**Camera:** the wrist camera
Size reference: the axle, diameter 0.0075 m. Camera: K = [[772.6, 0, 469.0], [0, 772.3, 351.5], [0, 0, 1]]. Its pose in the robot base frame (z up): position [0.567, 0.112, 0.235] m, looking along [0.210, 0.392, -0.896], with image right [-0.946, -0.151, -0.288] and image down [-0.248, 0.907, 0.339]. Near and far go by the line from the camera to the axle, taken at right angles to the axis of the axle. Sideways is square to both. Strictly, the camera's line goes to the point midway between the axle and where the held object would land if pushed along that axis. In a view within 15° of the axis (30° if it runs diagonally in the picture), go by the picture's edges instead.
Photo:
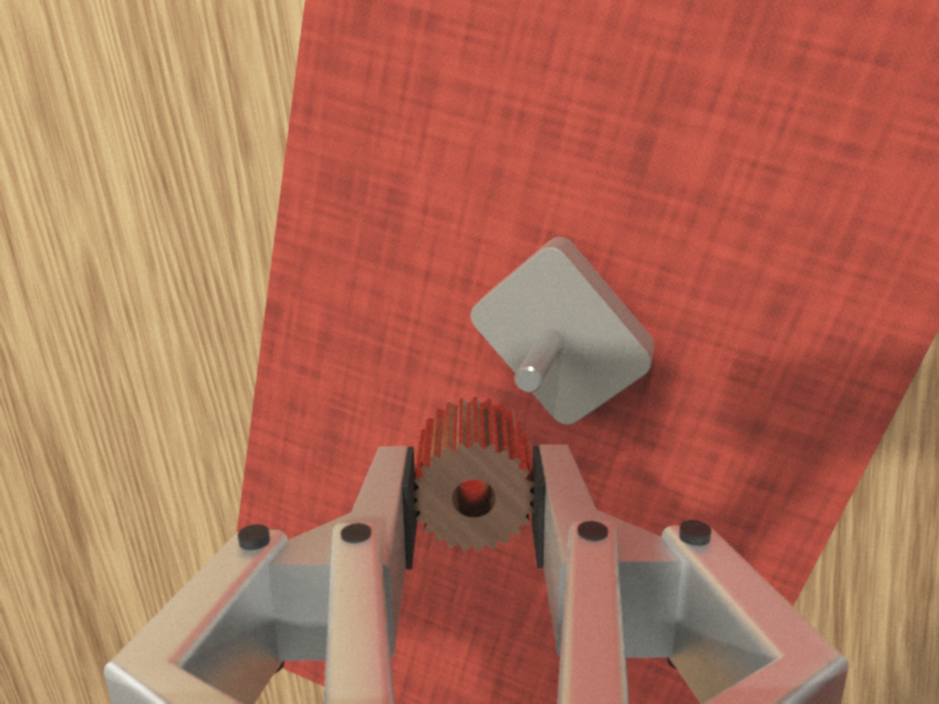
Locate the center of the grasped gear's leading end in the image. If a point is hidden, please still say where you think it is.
[473, 447]
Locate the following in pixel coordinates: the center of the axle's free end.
[527, 380]
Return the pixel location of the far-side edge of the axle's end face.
[522, 389]
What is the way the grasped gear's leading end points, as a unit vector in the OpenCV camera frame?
[0.00, -0.35, 0.94]
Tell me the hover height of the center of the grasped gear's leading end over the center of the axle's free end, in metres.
0.0477 m
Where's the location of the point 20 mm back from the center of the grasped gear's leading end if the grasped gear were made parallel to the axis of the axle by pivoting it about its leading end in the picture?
[443, 495]
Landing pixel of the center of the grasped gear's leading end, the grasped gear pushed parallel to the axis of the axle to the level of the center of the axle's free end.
[524, 366]
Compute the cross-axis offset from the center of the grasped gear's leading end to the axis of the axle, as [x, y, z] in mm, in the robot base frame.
[-1.6, 3.8, 0.0]
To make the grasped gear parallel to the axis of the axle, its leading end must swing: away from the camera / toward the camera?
toward
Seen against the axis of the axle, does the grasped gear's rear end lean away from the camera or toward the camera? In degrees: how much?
toward, 8 degrees
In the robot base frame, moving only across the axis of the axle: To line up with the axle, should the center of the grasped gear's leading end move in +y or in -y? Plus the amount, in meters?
+y, 0.0038 m
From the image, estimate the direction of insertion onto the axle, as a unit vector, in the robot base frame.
[0.00, 0.00, -1.00]
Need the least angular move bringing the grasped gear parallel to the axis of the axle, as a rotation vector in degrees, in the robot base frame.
[-3, 17, 0]
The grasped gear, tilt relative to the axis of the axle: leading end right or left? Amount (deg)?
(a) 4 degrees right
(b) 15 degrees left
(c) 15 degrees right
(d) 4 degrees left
b
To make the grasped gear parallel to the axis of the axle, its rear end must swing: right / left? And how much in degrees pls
left, 15 degrees
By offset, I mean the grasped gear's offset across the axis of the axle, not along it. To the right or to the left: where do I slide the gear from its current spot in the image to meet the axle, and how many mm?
To the right, 2.7 mm
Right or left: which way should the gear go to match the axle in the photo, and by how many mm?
Right, 2.7 mm
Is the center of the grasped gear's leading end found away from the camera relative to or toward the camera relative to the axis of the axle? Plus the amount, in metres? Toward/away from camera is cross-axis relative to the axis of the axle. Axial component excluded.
toward, 0.0031 m
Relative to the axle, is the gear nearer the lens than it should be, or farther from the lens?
Nearer
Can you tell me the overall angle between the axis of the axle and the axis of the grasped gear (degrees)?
17 degrees
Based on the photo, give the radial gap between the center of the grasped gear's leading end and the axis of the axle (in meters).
0.0041 m
